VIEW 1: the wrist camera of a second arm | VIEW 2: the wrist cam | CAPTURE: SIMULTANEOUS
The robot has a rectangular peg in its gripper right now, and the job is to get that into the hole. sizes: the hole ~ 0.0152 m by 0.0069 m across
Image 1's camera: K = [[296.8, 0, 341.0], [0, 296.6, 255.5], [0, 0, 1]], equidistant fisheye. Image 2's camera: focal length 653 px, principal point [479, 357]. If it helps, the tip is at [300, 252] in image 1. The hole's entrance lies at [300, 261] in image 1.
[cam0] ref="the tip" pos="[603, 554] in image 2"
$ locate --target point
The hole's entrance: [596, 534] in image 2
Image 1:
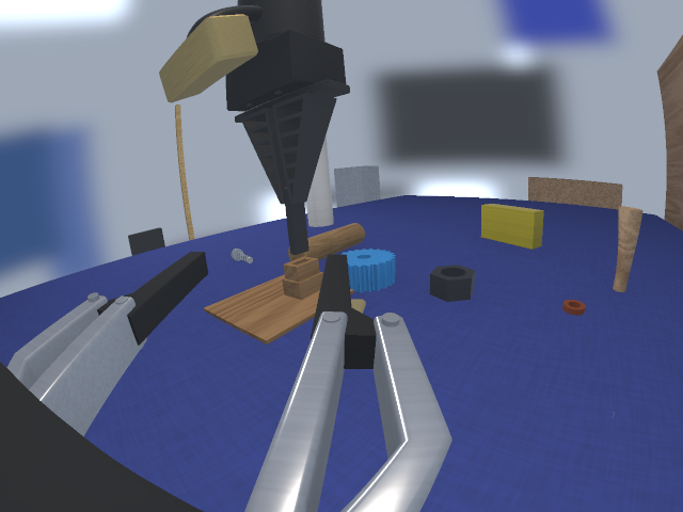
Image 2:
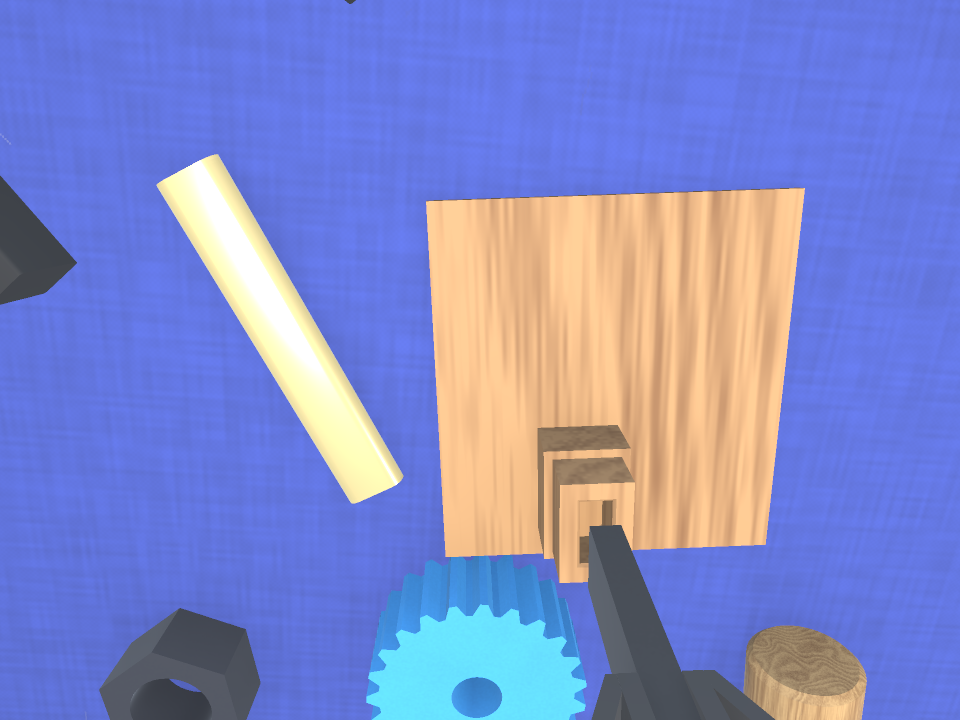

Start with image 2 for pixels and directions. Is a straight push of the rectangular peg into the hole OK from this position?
Yes. It's lined up and straight, so push it straight in.
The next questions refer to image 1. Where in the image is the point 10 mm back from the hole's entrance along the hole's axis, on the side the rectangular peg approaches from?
[299, 249]
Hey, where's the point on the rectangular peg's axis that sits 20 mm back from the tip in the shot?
[297, 227]
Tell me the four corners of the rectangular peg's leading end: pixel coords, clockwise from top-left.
[292, 254], [303, 250], [307, 251], [296, 255]
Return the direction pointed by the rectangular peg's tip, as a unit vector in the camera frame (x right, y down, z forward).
[0.07, 0.96, 0.26]
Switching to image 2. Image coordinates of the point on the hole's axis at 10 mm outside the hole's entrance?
[605, 561]
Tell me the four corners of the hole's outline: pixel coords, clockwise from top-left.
[580, 503], [613, 501], [611, 563], [579, 565]
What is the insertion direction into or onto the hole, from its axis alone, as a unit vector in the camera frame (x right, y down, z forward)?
[-0.02, -0.29, 0.96]
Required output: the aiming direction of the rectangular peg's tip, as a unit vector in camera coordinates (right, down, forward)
[-0.02, -0.30, 0.95]
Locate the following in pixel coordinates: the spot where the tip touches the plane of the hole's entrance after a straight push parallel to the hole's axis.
[596, 534]
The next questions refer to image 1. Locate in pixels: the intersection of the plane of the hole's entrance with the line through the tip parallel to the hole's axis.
[301, 261]
